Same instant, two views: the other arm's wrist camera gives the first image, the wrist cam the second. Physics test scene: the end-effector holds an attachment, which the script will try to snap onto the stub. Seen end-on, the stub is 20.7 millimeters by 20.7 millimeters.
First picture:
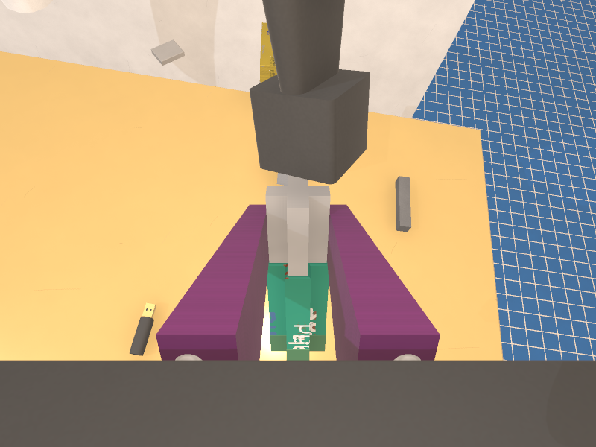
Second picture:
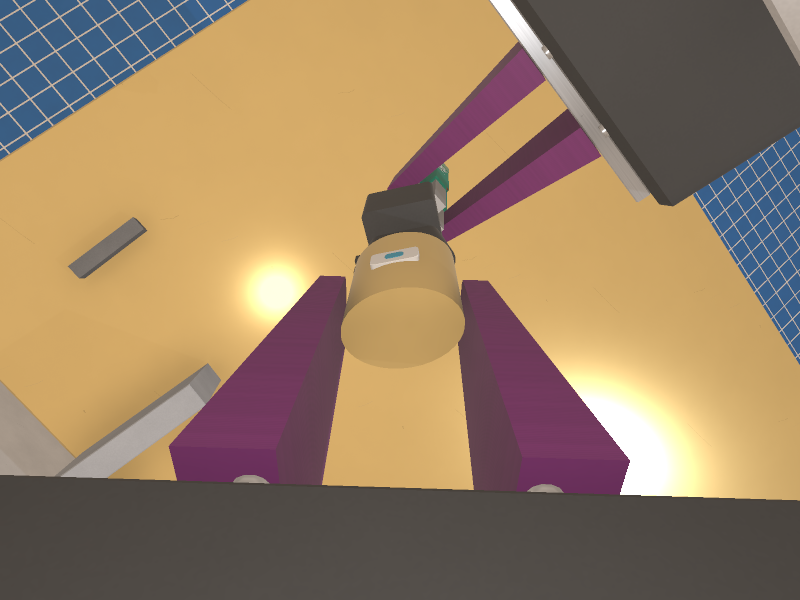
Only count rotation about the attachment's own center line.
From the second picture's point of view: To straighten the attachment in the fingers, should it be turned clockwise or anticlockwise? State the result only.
Clockwise
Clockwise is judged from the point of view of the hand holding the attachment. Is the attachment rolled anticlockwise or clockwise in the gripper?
Anticlockwise
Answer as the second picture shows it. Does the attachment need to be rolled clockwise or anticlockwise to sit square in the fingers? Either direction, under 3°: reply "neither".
Clockwise
